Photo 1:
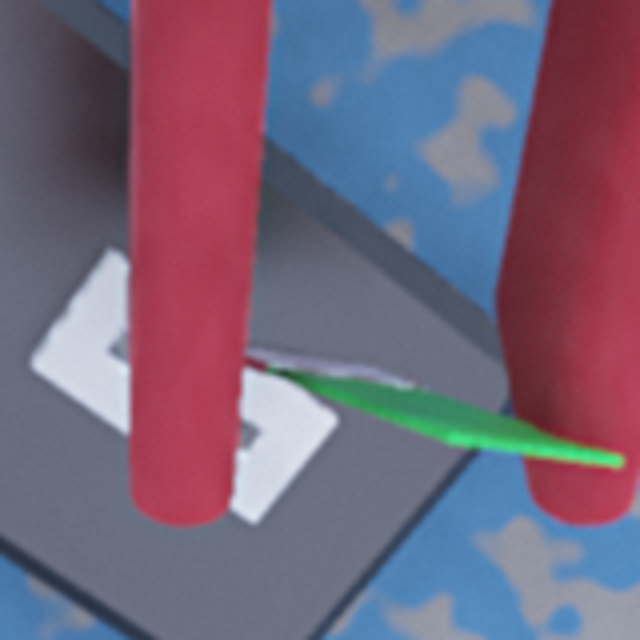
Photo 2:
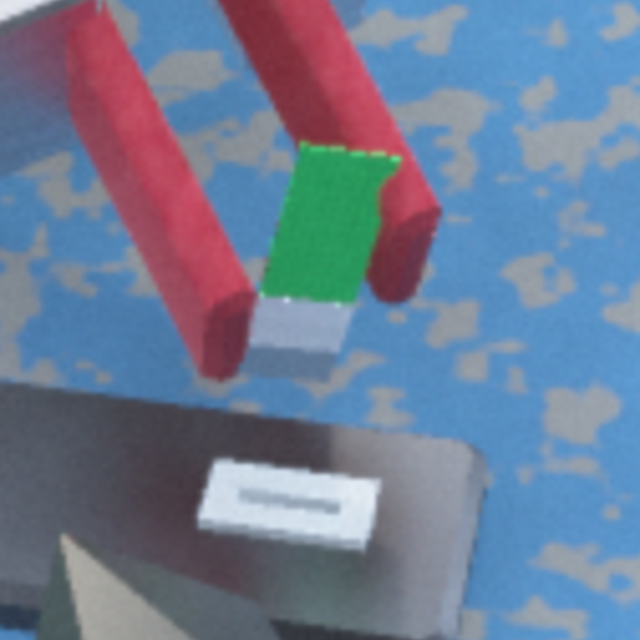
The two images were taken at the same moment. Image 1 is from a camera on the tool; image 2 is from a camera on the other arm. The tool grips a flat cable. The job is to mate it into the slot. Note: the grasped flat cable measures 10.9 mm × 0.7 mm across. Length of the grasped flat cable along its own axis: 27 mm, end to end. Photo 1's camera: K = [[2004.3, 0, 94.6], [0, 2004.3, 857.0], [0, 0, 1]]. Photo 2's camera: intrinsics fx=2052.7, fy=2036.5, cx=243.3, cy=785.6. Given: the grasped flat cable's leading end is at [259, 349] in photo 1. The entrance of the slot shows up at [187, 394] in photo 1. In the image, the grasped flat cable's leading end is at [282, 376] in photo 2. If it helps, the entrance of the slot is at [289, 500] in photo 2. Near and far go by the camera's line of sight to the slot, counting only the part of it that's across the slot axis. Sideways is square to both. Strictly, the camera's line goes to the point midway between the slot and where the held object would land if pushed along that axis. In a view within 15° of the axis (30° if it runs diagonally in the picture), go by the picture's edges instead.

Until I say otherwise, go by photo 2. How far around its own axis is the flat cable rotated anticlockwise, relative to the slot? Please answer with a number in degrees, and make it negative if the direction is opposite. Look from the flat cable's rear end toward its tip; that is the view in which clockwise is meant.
23

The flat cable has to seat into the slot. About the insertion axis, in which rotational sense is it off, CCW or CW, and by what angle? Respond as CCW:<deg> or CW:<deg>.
CCW:23

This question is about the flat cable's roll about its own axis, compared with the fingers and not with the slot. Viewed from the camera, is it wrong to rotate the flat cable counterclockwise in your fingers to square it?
No

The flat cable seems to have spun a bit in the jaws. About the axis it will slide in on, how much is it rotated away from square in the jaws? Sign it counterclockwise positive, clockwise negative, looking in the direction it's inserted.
-12°

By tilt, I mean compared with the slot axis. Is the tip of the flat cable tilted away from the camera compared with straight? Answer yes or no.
no

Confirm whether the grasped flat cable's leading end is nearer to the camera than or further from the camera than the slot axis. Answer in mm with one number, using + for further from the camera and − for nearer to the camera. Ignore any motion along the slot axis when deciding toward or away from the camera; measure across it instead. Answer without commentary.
7.1

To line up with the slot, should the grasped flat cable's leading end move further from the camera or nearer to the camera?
nearer
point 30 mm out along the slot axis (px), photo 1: [261, 566]
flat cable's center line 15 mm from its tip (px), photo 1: [397, 399]
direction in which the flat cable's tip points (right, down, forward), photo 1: [-0.43, -0.39, 0.81]
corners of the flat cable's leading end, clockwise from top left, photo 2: [234, 370], [327, 378], [329, 382], [236, 374]
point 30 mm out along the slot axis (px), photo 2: [284, 305]
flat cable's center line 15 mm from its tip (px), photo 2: [318, 258]
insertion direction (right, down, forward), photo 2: [0.04, 0.54, 0.84]
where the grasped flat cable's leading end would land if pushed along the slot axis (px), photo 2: [284, 453]
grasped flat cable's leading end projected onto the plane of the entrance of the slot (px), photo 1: [228, 294]

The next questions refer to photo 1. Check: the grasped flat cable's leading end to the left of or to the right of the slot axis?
right
